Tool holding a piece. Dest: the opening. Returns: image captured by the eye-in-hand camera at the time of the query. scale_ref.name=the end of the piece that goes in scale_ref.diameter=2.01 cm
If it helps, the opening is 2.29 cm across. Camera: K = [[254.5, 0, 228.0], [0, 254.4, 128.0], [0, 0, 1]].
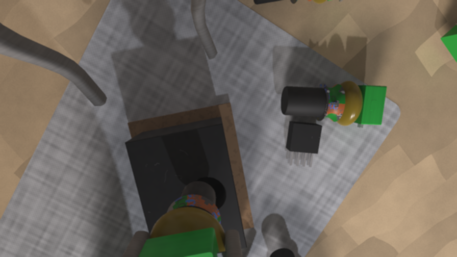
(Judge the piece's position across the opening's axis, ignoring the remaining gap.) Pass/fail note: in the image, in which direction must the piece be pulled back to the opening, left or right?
Right
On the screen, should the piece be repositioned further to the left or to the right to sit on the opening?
It should be repositioned further to the right.
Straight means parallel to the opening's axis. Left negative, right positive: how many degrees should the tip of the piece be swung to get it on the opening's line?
-2°
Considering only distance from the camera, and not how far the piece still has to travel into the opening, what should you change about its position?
Move it farther from the camera
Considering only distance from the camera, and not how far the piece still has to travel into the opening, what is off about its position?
It is too close to the camera
